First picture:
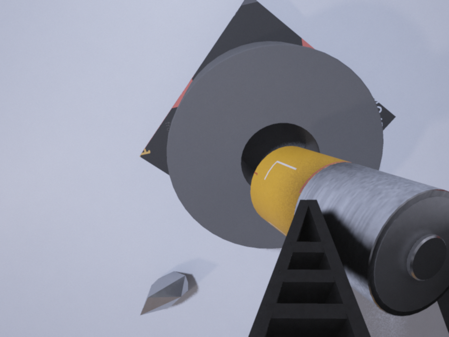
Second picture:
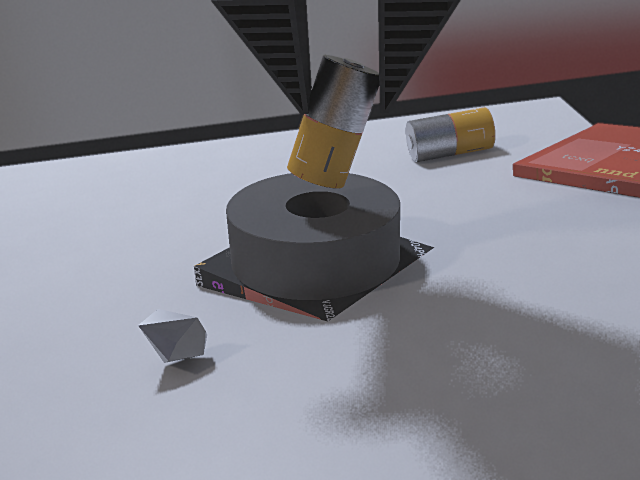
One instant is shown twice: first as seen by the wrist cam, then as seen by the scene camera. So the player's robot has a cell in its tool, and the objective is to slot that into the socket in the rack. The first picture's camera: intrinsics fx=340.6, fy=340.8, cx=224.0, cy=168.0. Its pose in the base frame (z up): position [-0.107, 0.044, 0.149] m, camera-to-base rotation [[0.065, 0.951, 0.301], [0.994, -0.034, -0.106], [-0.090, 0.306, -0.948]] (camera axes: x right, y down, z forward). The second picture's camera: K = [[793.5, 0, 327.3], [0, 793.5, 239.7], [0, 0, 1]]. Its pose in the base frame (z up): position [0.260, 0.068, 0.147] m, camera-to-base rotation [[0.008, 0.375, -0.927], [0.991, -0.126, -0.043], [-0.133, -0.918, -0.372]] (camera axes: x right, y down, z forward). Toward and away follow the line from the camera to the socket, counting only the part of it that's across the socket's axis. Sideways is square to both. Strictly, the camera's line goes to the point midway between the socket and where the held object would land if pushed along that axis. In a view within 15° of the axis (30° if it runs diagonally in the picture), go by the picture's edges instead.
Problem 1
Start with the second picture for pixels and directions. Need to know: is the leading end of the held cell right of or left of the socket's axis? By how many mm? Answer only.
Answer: 0.5 mm left

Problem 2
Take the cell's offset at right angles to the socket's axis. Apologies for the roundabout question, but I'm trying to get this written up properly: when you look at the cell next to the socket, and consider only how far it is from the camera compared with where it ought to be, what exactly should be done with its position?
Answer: Move it farther from the camera

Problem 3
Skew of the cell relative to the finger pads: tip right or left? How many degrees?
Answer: 20° left

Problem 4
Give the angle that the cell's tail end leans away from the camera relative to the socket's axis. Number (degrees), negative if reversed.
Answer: 7

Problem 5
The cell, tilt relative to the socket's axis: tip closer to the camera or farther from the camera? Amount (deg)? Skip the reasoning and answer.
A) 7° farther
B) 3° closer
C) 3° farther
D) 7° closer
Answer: D

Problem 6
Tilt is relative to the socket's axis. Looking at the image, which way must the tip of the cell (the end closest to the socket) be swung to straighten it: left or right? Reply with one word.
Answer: right

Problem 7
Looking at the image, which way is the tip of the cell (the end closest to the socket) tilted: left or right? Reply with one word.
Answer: left

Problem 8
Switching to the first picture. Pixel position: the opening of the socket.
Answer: (280, 161)

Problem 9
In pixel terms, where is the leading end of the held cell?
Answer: (286, 185)

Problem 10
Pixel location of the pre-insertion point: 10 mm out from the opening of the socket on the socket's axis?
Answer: (285, 172)

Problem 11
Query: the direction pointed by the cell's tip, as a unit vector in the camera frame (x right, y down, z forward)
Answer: [-0.35, -0.22, 0.91]

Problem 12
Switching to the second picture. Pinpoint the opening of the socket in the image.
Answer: (317, 204)

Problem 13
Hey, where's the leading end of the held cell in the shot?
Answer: (315, 176)

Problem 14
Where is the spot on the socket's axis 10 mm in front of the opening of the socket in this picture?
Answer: (316, 183)

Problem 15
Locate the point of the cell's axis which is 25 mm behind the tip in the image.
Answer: (333, 122)

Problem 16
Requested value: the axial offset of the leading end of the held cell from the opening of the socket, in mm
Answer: 14.1

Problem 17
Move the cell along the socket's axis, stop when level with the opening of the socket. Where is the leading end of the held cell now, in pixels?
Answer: (316, 206)

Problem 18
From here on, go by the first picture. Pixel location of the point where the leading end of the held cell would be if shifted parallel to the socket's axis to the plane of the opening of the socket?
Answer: (279, 168)

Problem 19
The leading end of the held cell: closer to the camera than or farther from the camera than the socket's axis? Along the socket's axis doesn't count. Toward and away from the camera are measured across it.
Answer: farther
